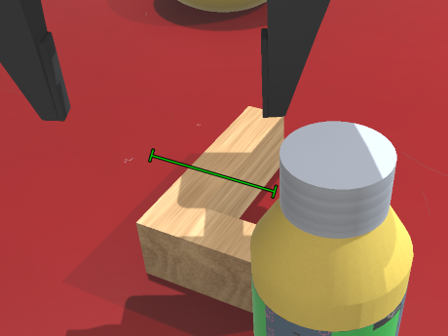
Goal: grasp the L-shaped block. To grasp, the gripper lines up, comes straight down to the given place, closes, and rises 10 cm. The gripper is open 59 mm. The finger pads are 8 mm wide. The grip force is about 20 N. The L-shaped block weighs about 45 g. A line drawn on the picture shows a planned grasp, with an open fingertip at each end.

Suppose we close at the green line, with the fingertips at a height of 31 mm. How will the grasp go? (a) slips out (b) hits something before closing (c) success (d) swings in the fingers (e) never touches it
e
